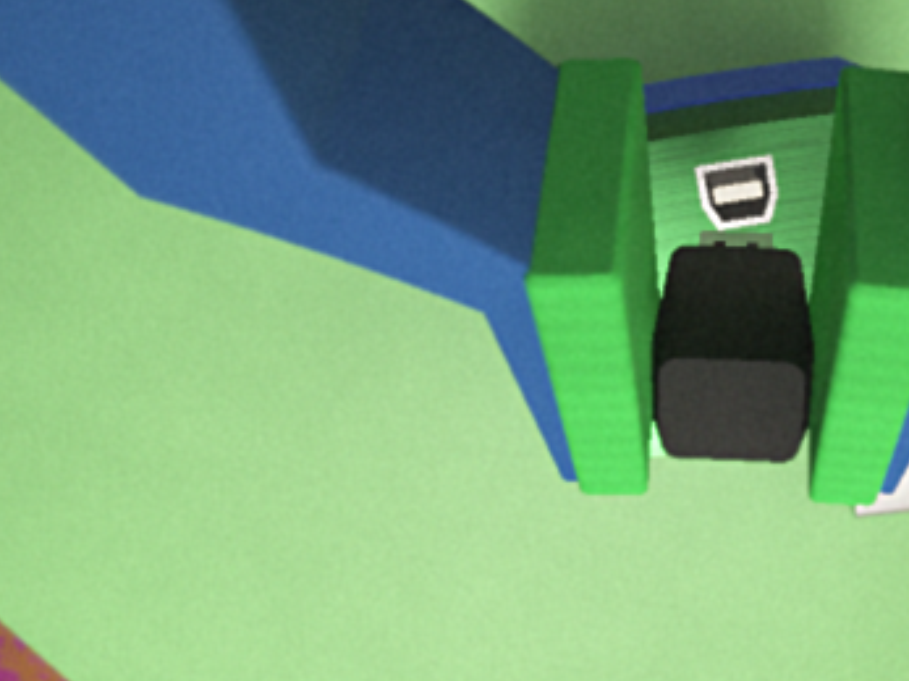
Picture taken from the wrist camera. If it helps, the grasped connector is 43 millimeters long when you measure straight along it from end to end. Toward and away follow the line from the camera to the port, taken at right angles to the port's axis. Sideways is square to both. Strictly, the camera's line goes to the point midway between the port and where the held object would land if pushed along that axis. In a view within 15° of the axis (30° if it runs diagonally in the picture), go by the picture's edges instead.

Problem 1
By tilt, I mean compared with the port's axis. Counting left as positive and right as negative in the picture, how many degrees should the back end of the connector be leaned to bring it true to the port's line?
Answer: -8°
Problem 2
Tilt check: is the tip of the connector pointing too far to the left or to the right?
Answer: right
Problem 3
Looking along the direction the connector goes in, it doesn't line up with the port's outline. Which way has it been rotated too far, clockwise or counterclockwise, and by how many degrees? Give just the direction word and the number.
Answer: clockwise 10
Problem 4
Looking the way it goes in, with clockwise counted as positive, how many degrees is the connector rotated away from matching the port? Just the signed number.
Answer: +10
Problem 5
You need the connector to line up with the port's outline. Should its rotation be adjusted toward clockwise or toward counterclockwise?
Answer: It should be adjusted toward counterclockwise.
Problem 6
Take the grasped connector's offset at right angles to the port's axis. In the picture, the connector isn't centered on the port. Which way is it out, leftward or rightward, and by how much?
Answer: Leftward, 5.0 mm
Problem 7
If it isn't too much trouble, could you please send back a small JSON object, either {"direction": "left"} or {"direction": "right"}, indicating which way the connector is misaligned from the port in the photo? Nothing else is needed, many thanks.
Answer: {"direction": "left"}
